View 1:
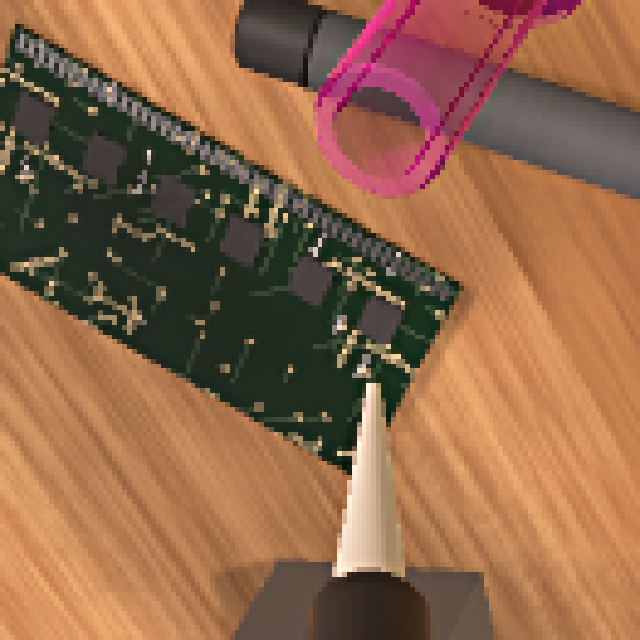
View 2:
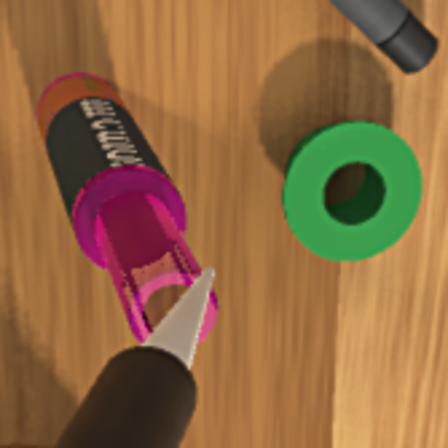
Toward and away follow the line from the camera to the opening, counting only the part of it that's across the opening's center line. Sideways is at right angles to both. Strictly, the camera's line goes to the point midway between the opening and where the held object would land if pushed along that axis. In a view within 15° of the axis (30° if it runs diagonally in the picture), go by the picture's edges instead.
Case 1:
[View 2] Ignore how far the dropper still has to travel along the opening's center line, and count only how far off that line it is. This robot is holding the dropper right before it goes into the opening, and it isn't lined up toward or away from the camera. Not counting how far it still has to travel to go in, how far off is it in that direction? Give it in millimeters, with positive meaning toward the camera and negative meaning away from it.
+14 mm
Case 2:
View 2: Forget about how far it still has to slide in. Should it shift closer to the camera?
No
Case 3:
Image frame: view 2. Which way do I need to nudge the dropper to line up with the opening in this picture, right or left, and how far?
Left, 7 mm
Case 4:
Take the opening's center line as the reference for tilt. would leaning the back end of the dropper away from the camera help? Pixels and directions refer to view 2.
yes
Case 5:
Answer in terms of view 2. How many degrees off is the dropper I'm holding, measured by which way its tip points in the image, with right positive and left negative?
17°
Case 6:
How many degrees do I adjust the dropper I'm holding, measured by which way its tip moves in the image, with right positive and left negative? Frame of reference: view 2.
-17°
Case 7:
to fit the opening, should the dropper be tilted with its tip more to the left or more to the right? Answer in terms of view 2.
left
